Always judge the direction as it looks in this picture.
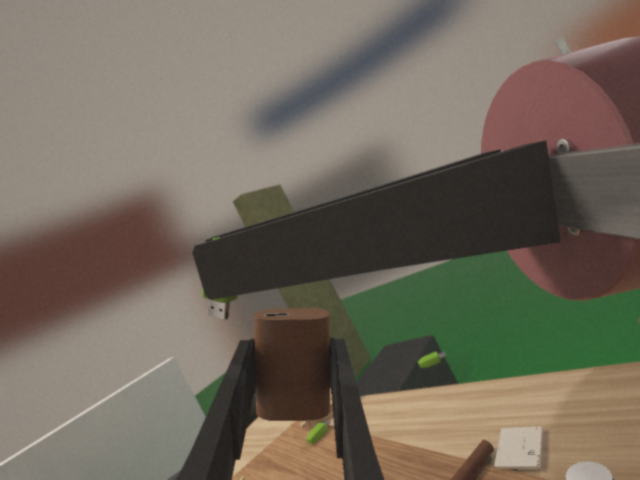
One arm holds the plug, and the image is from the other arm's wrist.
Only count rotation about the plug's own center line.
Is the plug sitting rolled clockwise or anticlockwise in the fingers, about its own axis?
Clockwise

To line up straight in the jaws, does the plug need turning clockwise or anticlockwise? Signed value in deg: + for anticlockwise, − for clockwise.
24.2
